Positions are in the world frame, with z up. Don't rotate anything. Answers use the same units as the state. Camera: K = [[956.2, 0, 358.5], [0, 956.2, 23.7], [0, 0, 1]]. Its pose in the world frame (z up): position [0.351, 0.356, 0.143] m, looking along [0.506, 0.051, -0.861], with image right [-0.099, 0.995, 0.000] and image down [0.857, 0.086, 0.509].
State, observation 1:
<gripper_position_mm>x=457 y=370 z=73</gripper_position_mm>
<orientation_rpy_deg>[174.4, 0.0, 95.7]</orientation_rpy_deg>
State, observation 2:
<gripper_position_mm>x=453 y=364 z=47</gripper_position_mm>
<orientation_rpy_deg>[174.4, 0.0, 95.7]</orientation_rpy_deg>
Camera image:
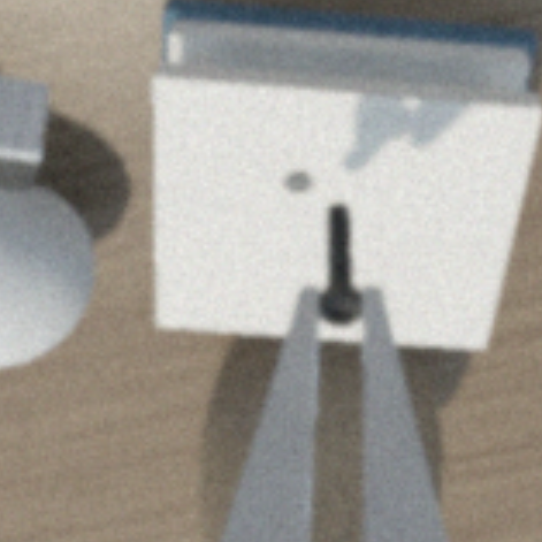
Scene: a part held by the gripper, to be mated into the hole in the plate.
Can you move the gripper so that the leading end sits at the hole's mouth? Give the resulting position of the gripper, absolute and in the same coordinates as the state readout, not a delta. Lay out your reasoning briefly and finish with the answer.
Now at x=453 y=364 z=47
Move by x=1 y=-7 z=-8
x: 453 + 1 = 454
y: 364 - 7 = 357
z: 47 - 8 = 39
Answer: x=454 y=357 z=39
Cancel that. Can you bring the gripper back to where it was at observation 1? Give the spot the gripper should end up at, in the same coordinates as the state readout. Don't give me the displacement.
x=457 y=370 z=73
